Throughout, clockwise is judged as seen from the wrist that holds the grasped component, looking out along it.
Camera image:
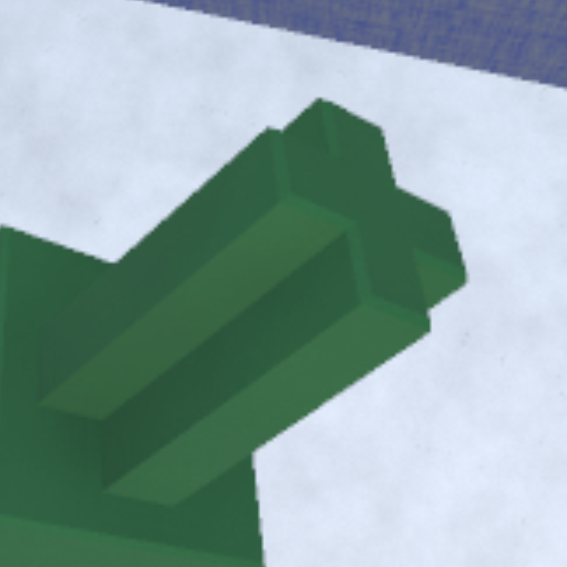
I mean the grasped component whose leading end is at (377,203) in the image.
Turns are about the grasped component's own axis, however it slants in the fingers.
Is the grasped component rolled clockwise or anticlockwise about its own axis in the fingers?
Anticlockwise
